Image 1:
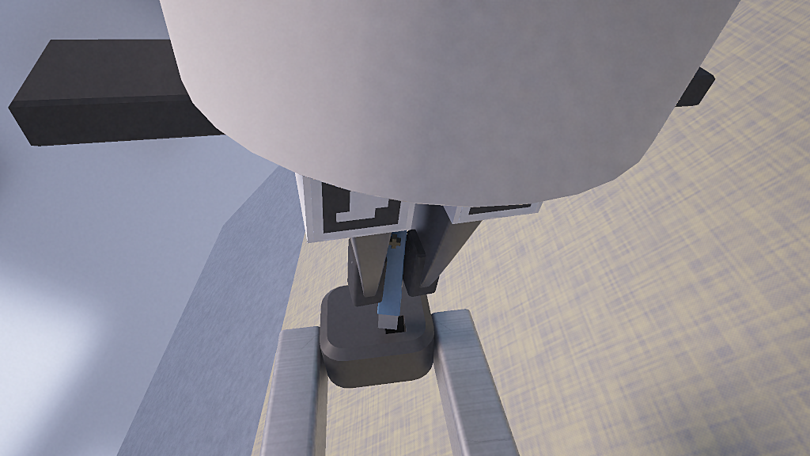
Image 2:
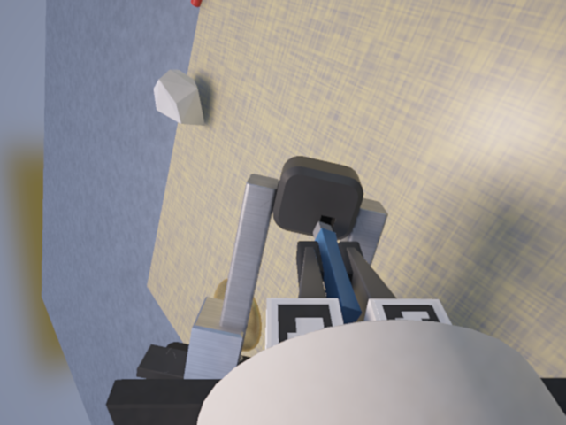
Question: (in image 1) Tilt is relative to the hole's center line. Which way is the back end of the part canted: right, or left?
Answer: It's canted right.
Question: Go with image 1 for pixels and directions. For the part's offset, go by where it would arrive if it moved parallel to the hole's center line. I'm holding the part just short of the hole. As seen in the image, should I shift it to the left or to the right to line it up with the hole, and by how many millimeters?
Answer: To the right, 1.8 mm
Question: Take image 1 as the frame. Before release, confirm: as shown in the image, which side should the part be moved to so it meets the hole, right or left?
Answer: Right
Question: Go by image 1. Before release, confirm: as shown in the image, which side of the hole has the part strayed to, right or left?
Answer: Left
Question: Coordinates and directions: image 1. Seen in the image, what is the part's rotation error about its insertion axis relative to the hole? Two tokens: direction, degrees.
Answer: clockwise 11
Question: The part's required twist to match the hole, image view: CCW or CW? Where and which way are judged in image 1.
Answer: CCW
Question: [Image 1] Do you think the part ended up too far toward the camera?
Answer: Yes
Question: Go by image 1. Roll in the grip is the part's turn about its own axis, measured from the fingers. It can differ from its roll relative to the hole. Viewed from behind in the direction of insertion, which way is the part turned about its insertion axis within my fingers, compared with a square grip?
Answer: Clockwise
